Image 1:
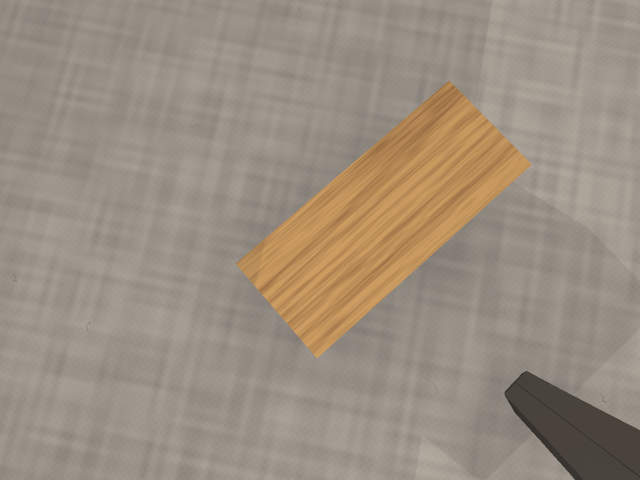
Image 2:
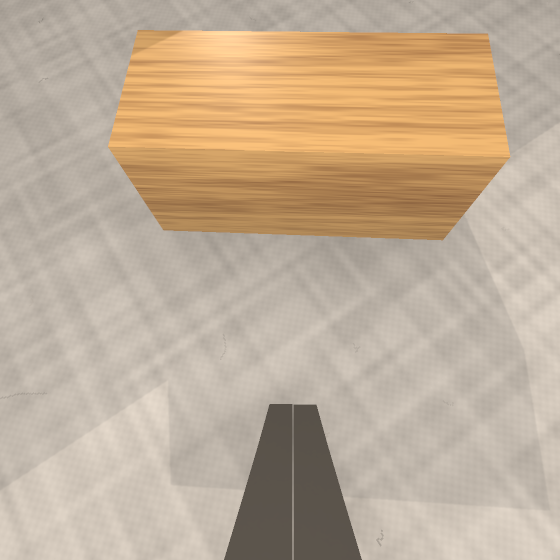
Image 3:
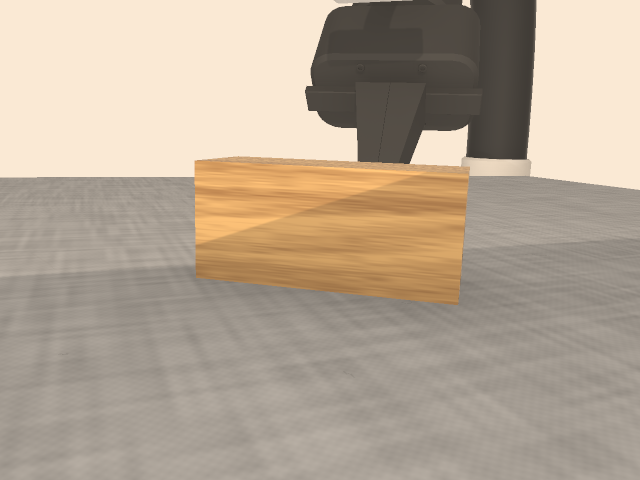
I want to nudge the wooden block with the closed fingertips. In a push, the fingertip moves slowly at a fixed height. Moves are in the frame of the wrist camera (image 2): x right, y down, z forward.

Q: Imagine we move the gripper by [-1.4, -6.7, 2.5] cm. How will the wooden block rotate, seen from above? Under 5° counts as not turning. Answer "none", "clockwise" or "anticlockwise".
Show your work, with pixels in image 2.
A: The push goes from [292, 423] to [246, 184].
In image 2, it goes mostly up.
The center of mass is at [304, 144]. Projected to the push's height, it's at [303, 174].
The push's line passes left of the center of mass.
Pushing up, left of the center of mass, turns it clockwise.
Answer: clockwise
